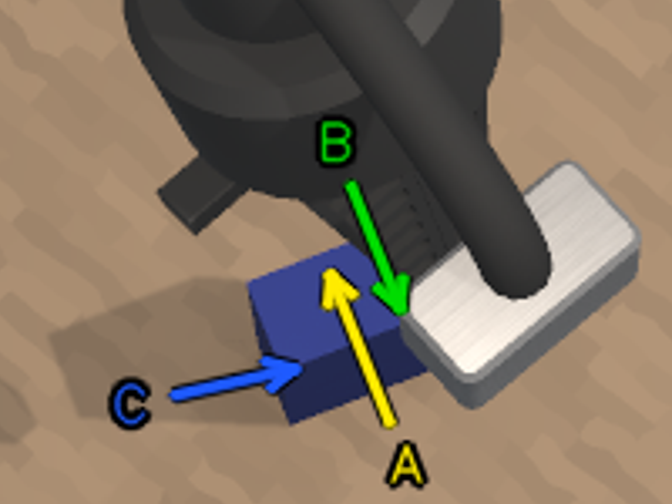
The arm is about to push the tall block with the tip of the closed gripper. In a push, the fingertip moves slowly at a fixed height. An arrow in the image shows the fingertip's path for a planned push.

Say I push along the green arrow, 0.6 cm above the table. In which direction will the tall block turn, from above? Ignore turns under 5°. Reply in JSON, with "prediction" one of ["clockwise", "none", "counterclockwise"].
{"prediction": "clockwise"}
